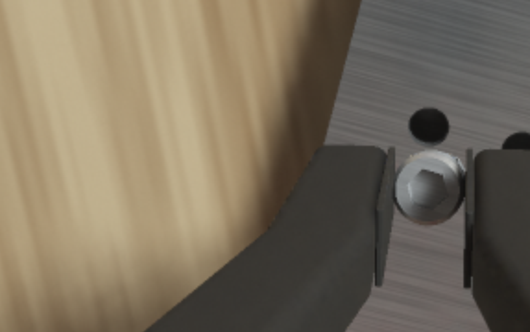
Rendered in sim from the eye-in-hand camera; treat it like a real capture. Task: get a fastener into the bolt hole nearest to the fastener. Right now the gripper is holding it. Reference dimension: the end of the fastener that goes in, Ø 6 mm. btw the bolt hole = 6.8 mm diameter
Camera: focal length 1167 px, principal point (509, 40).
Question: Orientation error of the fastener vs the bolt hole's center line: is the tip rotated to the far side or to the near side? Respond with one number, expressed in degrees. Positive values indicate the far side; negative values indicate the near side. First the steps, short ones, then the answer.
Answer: Tip at (444, 172)
20 mm back along its center line: (430, 186)
If it were straight, that would be at (441, 227)
The difference has a component of 37.0 px to the near side
At about 7.24 px/mm, that's 37.0 / 7.24 = 5.1 mm
Its tail end leans asin(5.1 / 20) = 15° that way, so its tip points to the far side
So: 15

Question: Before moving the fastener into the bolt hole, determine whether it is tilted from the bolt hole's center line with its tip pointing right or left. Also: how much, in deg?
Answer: right, 5°

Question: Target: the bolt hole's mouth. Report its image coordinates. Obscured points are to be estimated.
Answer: (428, 127)

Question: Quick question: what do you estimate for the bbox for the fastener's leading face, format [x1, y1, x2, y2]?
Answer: [424, 152, 463, 192]

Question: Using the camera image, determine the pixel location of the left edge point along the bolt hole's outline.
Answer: (408, 125)

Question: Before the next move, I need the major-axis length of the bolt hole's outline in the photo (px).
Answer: 41 px

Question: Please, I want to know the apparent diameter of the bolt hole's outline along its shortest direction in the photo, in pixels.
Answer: 39 px

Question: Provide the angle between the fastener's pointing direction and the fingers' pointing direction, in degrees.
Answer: 16°

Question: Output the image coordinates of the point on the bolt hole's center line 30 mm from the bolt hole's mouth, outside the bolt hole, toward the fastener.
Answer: (421, 194)

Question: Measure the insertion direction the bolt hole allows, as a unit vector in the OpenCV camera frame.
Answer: [-0.03, -0.24, 0.97]

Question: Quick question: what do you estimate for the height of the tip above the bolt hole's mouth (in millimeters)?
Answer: 22.6 mm

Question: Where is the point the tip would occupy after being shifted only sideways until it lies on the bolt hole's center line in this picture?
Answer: (423, 175)

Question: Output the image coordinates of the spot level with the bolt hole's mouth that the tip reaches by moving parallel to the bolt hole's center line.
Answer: (447, 124)
